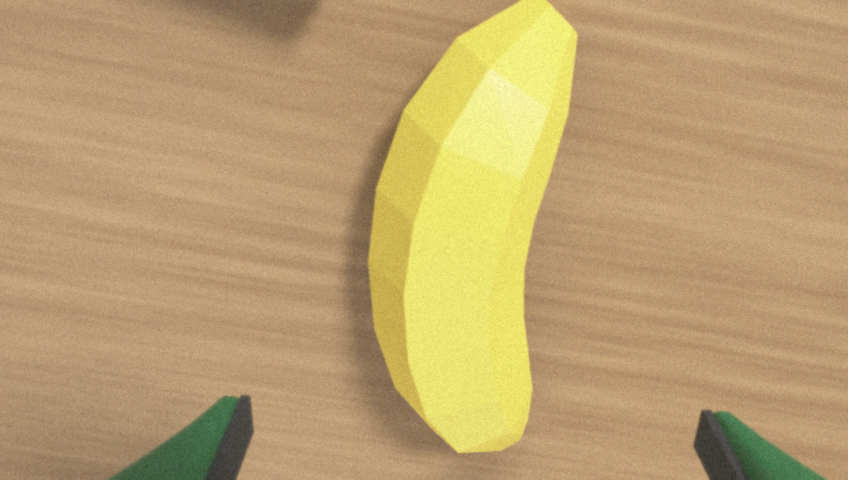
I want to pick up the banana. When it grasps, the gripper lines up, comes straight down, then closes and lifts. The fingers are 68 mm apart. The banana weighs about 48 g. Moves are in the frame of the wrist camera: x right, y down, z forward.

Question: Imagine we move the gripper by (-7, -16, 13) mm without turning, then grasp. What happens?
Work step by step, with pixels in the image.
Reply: Open fingertips: (231, 302) and (627, 314)
Their height above the table: 37 mm
Way in: clear.
Between the pads: nothing. They close 10 mm short of it.
Answer: The fingers miss it, and close on air.
